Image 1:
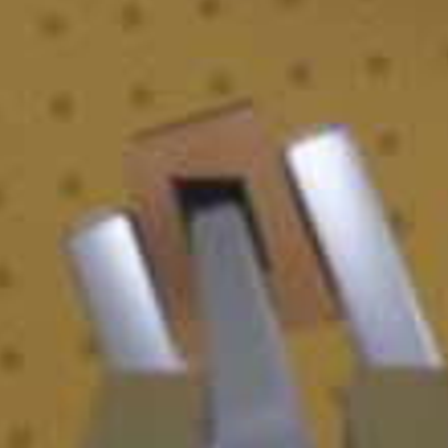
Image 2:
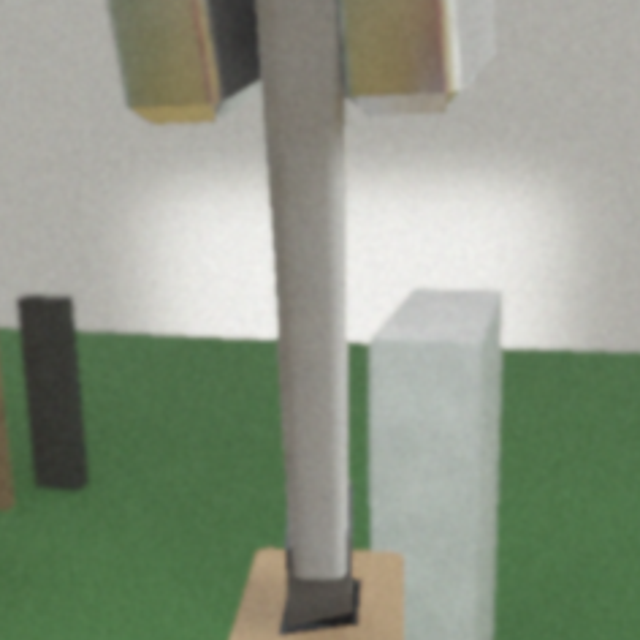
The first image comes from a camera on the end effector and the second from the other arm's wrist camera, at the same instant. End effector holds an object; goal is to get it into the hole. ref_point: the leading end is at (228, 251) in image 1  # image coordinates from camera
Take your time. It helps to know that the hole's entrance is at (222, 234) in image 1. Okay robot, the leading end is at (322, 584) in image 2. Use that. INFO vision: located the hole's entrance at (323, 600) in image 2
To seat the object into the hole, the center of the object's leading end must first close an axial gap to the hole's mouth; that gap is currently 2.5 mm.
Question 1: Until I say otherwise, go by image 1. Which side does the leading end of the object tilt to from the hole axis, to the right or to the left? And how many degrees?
3° left
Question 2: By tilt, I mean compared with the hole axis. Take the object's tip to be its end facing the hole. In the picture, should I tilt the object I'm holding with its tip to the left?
No
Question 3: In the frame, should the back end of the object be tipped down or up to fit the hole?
up
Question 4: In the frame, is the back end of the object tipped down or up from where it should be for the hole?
down
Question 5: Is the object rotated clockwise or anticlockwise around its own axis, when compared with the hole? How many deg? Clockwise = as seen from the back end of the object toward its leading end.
2° anticlockwise
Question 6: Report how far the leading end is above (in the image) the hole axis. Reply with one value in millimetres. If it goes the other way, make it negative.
-1.4
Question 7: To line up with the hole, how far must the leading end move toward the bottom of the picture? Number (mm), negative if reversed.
-1.4
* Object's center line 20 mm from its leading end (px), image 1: (243, 323)
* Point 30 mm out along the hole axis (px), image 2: (320, 297)
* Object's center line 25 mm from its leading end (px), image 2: (315, 349)
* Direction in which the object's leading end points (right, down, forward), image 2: [0.02, 0.88, 0.47]
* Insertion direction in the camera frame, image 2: [0.01, 0.96, 0.28]
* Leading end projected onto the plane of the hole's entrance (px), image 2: (322, 607)
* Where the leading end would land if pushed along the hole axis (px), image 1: (228, 248)
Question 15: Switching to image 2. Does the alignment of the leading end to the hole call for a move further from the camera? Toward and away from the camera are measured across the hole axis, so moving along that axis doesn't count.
Yes
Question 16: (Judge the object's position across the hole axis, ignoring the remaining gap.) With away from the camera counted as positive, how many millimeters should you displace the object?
1.5 mm
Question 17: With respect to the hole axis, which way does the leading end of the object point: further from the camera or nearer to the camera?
Further
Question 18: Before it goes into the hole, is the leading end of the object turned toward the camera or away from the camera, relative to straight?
away
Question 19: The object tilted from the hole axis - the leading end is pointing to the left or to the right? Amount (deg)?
1° right
